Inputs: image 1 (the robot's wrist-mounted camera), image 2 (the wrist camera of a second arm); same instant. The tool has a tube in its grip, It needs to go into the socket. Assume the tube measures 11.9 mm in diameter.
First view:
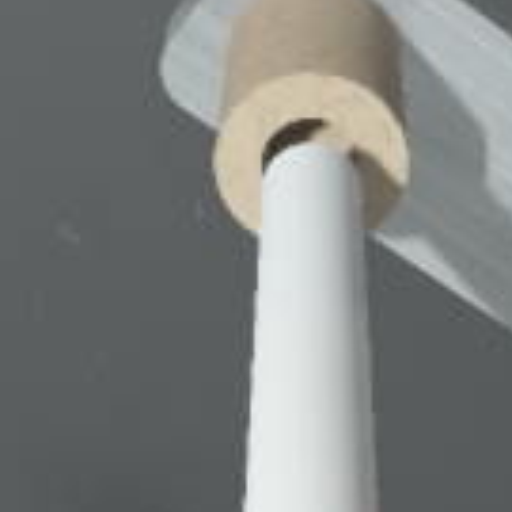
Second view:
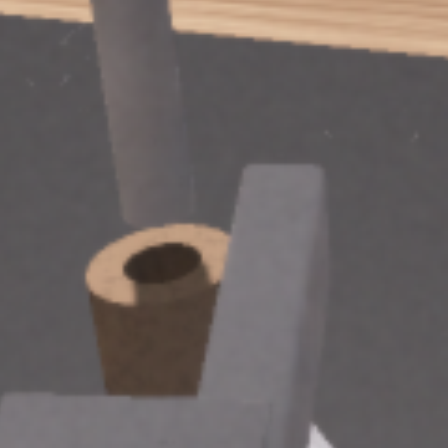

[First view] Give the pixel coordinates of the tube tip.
(311, 188)
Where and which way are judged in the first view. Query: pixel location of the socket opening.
(311, 164)
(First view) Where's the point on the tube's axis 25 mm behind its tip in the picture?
(311, 288)
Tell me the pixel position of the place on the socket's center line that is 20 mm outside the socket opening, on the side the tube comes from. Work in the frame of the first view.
(309, 240)
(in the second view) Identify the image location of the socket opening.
(162, 263)
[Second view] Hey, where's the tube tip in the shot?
(159, 209)
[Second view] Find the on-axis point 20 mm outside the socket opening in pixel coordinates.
(144, 151)
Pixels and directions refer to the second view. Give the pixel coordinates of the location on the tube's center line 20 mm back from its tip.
(143, 96)
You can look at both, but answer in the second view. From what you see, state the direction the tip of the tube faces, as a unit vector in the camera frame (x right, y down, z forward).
[0.08, 0.95, 0.31]
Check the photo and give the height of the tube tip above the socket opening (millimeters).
9.1 mm
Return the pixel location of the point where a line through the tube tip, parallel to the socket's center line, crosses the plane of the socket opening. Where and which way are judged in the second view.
(167, 259)
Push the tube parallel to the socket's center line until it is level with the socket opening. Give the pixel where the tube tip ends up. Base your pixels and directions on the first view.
(312, 155)
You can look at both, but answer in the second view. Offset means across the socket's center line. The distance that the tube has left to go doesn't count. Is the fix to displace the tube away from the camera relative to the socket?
No
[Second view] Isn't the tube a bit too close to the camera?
No
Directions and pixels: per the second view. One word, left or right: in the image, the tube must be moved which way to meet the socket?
left
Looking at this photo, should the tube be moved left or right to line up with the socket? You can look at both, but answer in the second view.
It should be moved left.
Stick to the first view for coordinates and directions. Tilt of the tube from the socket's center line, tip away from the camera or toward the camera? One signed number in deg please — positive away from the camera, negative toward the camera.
1
